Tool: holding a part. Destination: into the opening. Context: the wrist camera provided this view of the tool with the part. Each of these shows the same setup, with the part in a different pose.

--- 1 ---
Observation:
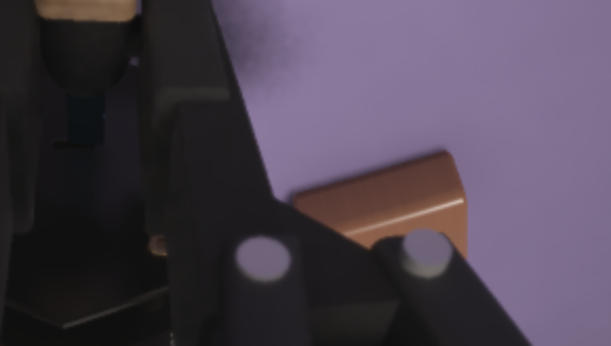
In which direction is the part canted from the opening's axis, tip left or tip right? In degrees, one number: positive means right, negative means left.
+1.9
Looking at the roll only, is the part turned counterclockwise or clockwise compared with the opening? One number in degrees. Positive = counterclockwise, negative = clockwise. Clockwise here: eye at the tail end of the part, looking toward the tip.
-2.5
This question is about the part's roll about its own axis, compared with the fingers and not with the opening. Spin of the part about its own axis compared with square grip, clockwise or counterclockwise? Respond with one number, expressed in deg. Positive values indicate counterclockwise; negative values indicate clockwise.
-2.5
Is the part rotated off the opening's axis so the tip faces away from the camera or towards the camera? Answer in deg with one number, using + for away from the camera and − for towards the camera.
+4.7
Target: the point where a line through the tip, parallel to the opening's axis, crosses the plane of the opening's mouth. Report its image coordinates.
(85, 145)

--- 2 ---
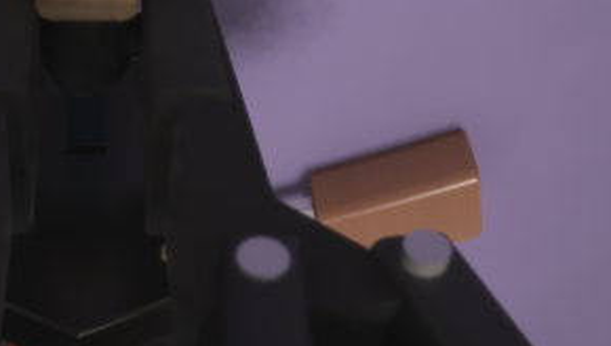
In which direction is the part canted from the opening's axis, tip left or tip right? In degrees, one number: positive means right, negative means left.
0.0
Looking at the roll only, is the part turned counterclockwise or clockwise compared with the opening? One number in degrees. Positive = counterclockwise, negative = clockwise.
0.0
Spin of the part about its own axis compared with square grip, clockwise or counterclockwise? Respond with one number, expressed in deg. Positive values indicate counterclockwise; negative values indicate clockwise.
0.0
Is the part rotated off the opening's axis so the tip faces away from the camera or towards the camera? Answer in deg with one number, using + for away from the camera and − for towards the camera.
0.0
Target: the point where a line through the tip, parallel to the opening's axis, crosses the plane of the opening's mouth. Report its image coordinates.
(85, 149)

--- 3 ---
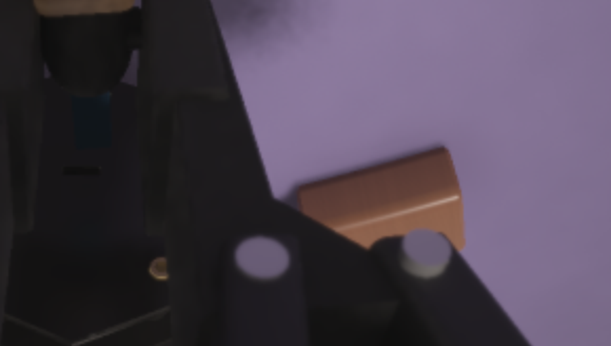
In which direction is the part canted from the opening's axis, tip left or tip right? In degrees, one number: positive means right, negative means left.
+3.0
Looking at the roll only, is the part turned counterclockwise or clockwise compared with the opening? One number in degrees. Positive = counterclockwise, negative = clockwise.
+4.1
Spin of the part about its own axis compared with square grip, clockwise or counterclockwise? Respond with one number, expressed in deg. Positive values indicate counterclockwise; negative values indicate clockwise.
+3.6
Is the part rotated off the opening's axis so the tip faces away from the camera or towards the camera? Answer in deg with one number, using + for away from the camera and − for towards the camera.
-3.1
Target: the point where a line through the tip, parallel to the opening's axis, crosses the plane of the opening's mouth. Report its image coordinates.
(92, 185)

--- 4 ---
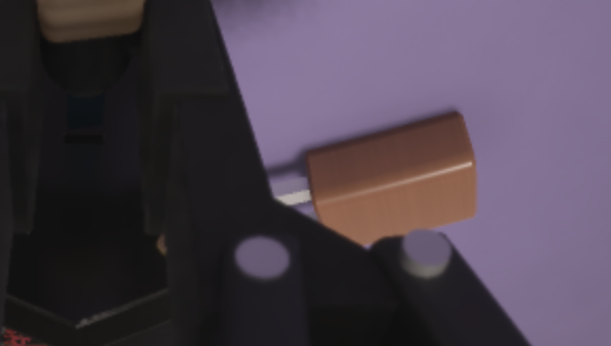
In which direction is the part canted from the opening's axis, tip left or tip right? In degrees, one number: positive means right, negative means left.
-0.3
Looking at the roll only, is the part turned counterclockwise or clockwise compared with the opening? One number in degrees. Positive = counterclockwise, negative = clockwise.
+10.0
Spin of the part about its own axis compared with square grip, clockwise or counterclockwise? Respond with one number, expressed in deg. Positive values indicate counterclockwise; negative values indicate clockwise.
+10.0
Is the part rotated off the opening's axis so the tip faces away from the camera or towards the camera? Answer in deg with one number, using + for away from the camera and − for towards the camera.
+5.6
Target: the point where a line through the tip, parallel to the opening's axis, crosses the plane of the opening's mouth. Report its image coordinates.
(84, 130)

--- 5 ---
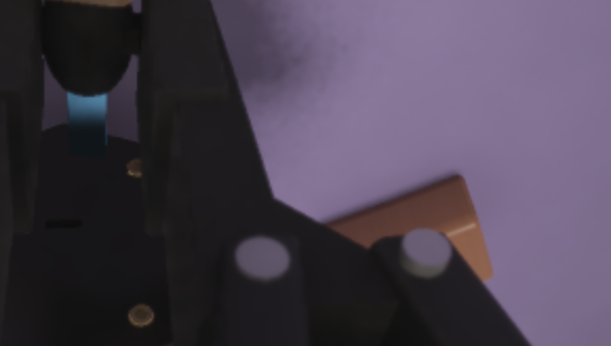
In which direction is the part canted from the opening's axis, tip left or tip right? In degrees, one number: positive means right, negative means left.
-6.5
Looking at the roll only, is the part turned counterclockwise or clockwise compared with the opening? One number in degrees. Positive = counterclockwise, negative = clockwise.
-9.7
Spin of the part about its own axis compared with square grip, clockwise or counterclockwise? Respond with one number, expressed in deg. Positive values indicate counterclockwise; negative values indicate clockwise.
-10.2
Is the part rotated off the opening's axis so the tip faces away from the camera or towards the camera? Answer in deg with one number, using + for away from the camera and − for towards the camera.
-2.6
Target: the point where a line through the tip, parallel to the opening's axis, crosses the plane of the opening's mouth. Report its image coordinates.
(97, 217)

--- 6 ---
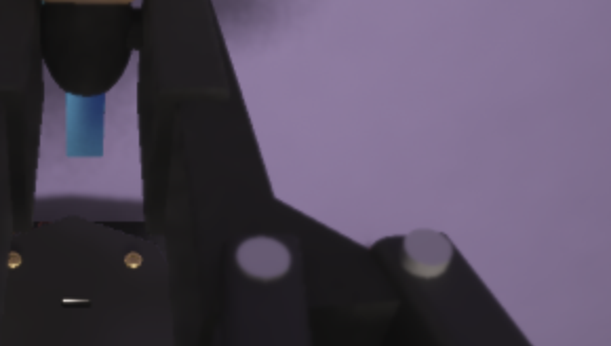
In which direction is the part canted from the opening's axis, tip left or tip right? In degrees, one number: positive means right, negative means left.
-0.6
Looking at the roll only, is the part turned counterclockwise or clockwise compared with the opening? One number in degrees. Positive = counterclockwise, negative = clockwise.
-1.2
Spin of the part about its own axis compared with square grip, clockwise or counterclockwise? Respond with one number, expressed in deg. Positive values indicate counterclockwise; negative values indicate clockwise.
0.0
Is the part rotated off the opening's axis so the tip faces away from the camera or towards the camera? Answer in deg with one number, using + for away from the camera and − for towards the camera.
-8.7
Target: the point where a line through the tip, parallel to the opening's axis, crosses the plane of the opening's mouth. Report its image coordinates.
(83, 310)

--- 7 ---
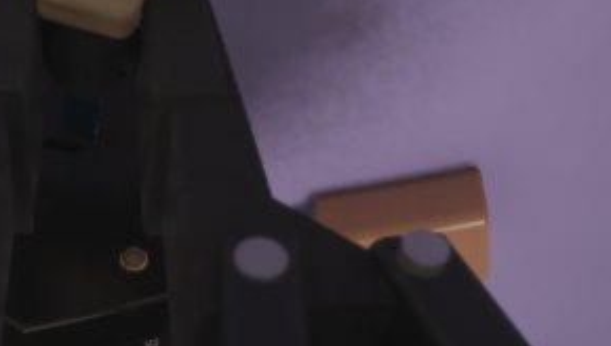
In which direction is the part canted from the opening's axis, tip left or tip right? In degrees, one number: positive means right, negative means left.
-3.0
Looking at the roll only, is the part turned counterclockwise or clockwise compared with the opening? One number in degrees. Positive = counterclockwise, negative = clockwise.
-8.4
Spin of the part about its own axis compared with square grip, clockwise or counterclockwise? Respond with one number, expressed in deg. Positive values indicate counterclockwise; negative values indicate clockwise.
-15.9
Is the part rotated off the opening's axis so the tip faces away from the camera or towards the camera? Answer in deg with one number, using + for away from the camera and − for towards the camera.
+4.8
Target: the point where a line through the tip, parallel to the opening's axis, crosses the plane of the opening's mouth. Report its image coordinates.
(78, 134)

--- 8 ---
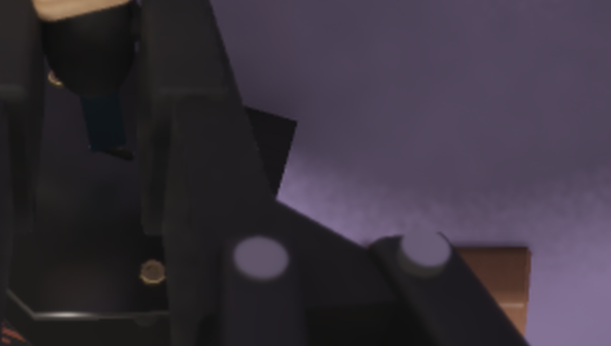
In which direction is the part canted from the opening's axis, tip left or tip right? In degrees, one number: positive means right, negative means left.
+7.9
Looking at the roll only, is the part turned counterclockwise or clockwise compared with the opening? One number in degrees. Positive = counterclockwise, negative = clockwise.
+34.2
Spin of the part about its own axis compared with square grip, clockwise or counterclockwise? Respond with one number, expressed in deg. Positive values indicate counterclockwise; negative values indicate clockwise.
+12.9
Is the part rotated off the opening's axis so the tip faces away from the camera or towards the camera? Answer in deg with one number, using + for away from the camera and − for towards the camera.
-3.5
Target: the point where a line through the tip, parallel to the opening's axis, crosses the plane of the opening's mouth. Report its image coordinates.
(107, 165)
